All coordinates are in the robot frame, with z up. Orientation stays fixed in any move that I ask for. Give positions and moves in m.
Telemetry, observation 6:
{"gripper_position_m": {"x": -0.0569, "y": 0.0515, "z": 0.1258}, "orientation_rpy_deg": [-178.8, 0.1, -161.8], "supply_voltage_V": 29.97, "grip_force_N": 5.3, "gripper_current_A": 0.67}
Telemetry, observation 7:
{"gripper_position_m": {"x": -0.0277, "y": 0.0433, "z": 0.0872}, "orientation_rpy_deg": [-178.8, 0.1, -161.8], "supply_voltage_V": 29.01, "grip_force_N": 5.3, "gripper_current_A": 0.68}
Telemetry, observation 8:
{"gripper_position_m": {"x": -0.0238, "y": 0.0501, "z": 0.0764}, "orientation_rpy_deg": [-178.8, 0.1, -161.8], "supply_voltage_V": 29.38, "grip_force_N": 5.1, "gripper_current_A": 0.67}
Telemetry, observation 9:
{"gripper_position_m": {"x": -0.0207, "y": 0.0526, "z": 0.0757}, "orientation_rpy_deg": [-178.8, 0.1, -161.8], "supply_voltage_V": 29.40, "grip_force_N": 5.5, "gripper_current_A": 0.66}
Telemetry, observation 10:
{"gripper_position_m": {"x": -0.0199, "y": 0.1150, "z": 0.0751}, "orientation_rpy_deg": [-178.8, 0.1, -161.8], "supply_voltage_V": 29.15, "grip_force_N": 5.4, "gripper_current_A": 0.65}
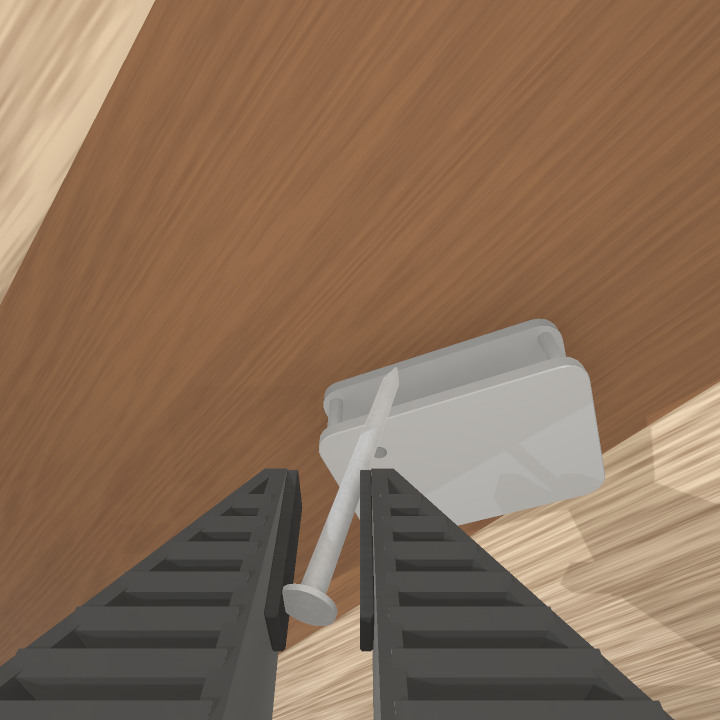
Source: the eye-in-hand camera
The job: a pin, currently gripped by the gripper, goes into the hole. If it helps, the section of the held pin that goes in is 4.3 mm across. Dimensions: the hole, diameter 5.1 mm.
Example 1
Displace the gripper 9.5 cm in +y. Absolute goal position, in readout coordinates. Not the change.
{"x": -0.0199, "y": 0.2100, "z": 0.0751}

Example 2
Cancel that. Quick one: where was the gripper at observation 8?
{"x": -0.0238, "y": 0.0501, "z": 0.0764}

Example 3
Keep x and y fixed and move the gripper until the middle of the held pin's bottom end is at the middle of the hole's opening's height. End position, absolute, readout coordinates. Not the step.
{"x": -0.0199, "y": 0.1150, "z": 0.0672}
